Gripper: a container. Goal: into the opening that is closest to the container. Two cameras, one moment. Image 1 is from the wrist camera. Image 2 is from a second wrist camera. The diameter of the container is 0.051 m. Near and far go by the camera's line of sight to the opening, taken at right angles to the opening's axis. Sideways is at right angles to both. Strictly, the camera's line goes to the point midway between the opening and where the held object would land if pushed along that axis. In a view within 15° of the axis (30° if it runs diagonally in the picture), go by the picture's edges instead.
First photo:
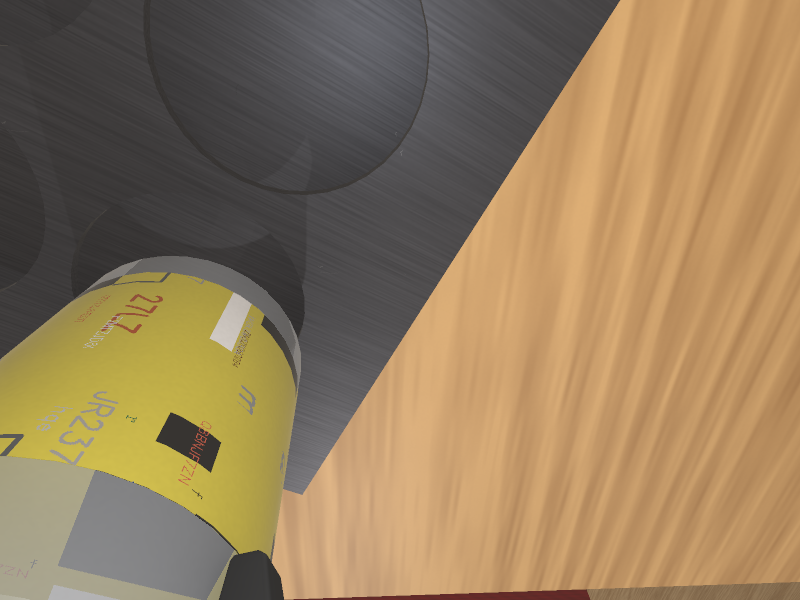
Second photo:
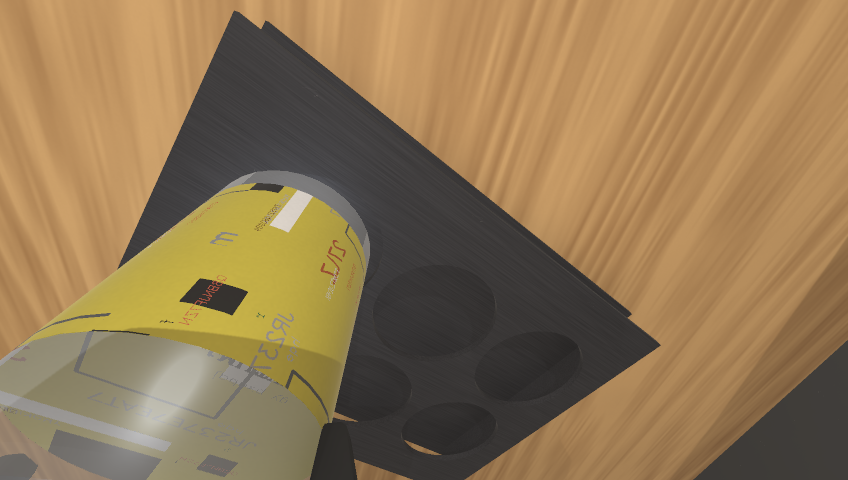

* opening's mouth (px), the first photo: (191, 302)
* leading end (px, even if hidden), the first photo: (191, 356)
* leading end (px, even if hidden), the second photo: (294, 241)
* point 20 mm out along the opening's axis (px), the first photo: (162, 347)
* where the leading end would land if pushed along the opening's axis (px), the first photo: (206, 328)
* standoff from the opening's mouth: 12.3 mm
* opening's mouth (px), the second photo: (309, 244)
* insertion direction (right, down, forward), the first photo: [-0.06, -0.47, 0.88]
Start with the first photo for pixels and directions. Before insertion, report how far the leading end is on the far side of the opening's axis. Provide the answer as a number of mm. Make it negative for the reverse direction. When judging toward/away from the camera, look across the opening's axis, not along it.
5.2
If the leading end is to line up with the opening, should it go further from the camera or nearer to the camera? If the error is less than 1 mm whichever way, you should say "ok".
nearer
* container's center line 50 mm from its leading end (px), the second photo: (213, 372)
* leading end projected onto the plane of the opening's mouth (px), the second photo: (304, 225)
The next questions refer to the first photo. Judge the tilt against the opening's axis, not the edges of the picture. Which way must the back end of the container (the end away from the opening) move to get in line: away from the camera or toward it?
Away from the camera
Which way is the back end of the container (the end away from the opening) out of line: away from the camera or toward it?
Toward it
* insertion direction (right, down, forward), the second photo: [-0.06, -0.47, 0.88]
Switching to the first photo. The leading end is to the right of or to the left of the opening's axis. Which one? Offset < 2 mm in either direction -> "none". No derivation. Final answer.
right
